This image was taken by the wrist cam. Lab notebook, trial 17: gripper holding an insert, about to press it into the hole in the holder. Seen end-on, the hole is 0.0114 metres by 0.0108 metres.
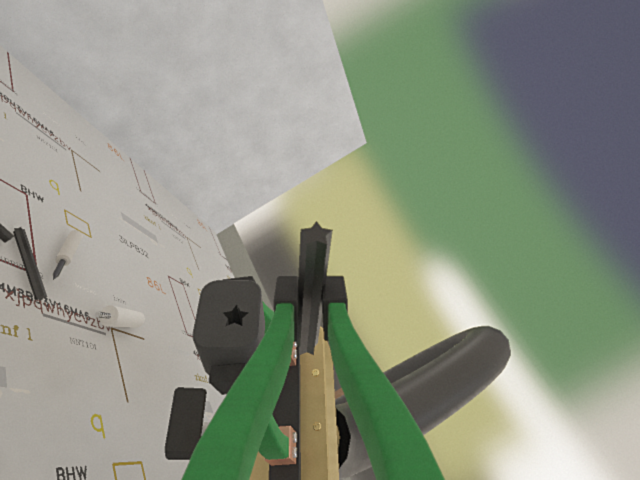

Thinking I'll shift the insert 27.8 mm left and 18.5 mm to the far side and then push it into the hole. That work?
Not yet. Swing the insert's back end 2° to the far side, pivoting on its tip. Then make that move, and push it straight in.
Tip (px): [306, 346]
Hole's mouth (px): [235, 316]
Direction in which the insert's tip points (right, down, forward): [-0.06, 0.63, 0.77]
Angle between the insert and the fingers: 62°
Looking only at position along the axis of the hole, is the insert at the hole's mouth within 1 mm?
Yes
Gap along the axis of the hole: 0.4 mm
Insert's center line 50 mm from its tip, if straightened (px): [308, 270]
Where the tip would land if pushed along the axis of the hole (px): [306, 346]
